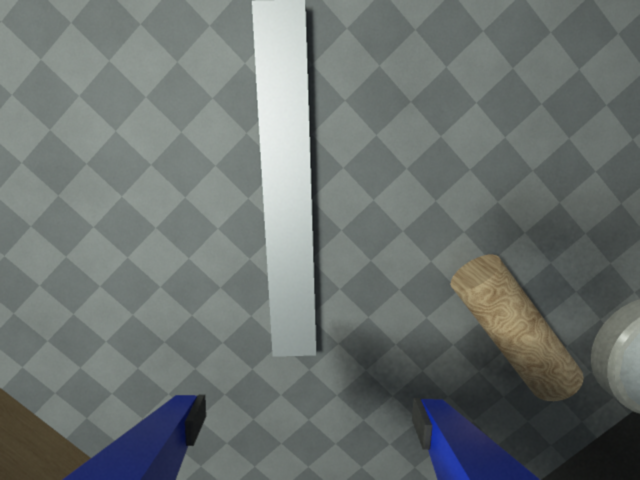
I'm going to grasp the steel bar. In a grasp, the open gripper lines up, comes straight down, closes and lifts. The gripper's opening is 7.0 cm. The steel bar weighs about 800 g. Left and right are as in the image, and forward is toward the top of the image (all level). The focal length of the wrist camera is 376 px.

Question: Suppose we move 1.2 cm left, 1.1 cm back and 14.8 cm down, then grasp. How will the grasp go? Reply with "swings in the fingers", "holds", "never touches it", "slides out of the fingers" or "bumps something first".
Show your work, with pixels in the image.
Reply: Open fingertips: [249, 290] and [345, 292]
Their height above the table: 0.6 cm
Way in: clear.
The fingers overlap it by 0.8 cm from their tips.
Width at the pads: 3.2 cm
Once gripped, the pads press on it about 5° from head-on.
Weight: about 800 g
Center of mass: [287, 194], 7.1 cm horizontally from the middle of where it's gripped
That's more twist than the pads can resist.
Answer: swings in the fingers

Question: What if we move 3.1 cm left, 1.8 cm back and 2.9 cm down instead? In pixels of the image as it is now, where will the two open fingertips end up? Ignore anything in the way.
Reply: [155, 400] and [320, 403]

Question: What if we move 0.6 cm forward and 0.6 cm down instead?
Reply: [209, 378] and [409, 381]
